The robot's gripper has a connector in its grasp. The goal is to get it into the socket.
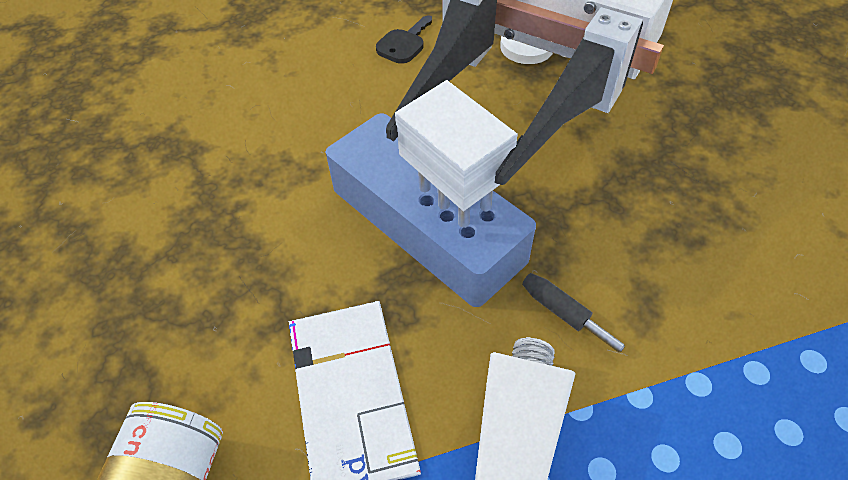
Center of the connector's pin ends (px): (454, 197)
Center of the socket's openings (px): (457, 207)
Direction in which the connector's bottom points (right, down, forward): [0.04, 0.55, 0.83]
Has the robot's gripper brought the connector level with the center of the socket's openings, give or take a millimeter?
No
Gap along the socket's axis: 9.2 mm
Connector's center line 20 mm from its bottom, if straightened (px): (455, 163)
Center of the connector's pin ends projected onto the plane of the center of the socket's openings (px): (454, 211)
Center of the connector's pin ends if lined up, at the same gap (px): (457, 193)
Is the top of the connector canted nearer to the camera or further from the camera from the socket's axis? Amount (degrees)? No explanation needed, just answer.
2° nearer
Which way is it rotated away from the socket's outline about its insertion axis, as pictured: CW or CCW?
CW
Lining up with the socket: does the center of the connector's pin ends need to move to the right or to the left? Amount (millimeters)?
1.0 mm right
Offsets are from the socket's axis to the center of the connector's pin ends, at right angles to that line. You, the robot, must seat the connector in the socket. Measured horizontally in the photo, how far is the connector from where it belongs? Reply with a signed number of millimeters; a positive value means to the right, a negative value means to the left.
-1.0 mm
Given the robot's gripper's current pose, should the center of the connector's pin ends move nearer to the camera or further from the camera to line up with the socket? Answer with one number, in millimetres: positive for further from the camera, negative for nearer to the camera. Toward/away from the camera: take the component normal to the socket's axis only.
2.2
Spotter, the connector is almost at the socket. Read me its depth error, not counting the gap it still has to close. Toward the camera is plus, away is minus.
+2.2 mm
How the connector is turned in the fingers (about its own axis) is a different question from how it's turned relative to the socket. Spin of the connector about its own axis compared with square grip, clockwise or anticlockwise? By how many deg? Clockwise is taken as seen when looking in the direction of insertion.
19° clockwise
